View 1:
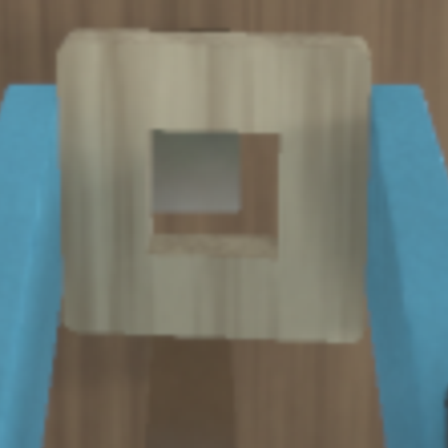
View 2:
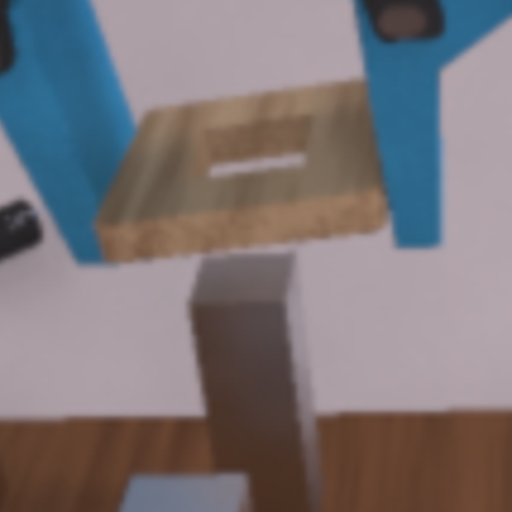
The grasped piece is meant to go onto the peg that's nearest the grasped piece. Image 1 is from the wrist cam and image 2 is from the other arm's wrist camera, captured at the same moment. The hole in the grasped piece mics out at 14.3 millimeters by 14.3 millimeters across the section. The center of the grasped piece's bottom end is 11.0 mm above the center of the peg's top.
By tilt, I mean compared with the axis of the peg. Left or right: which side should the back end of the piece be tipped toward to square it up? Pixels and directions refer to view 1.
Right

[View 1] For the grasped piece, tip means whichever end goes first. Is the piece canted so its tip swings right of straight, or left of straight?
Right

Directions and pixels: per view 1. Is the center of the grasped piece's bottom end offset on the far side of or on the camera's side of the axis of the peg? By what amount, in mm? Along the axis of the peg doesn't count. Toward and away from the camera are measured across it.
Camera's side, 3 mm

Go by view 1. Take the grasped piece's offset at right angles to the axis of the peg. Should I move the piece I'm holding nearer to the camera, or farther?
I should move it farther.
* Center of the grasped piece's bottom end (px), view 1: [215, 175]
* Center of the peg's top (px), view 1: [189, 165]
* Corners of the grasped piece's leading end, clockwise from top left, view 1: [65, 28], [368, 35], [361, 318], [71, 307]
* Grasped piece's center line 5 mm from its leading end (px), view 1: [212, 194]
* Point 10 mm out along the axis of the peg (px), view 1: [189, 201]
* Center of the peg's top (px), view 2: [243, 277]
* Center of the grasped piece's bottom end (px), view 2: [259, 184]
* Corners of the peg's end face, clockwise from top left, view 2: [203, 255], [296, 252], [285, 301], [187, 304]
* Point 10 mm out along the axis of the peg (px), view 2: [232, 205]
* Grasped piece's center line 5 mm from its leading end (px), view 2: [250, 147]
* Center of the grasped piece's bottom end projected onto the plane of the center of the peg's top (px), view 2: [269, 262]
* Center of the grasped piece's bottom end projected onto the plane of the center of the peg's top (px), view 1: [213, 137]

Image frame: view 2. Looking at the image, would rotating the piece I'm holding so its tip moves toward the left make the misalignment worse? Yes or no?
No

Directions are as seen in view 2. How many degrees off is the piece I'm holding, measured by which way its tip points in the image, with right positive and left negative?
5°
